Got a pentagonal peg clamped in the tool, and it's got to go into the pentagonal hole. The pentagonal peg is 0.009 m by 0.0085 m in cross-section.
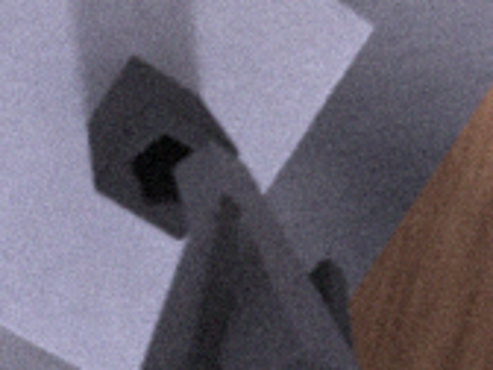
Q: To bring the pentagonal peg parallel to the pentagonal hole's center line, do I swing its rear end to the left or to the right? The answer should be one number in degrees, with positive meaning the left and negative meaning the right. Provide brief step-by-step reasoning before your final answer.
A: Tip at (210, 177)
50 mm back along its center line: (250, 281)
If it were straight, that would be at (272, 290)
The difference has a component of 22.2 px to the left
At about 11.45 px/mm, that's 22.2 / 11.45 = 1.9 mm
Its rear end leans asin(1.9 / 50) = 2° that way, so its tip points to the right
Answer: -2
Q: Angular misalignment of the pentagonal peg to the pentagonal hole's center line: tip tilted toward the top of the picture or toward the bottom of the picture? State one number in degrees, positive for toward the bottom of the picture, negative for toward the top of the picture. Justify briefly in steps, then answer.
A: Tip at (210, 177)
50 mm back along its center line: (250, 281)
If it were straight, that would be at (272, 290)
The difference has a component of 9.5 px toward the top of the picture
At about 11.15 px/mm, that's 9.5 / 11.15 = 0.9 mm
Its rear end leans asin(0.9 / 50) = 1° that way, so its tip points toward the bottom of the picture
Answer: +1
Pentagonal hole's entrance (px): (167, 170)
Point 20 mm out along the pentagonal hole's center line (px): (181, 203)
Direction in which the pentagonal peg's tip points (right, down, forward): [-0.17, -0.15, 0.97]
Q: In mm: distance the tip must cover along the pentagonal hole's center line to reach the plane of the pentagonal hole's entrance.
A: Can't tell exactly from nearly end-on: about 4 to 22 mm. A look from the side would help.
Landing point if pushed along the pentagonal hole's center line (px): (202, 163)
